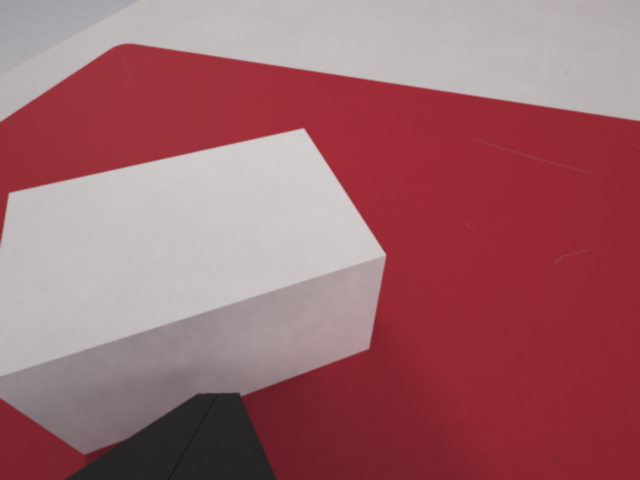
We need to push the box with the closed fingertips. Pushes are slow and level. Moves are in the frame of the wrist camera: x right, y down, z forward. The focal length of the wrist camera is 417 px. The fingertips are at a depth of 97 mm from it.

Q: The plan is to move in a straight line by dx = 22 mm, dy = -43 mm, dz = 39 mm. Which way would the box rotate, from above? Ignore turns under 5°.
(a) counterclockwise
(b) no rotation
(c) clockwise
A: a

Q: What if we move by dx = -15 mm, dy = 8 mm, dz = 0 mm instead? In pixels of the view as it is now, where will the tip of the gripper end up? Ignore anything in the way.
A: [157, 455]

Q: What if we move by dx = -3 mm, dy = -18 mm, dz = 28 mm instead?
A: [232, 320]

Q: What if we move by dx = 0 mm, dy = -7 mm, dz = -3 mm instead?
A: [218, 395]
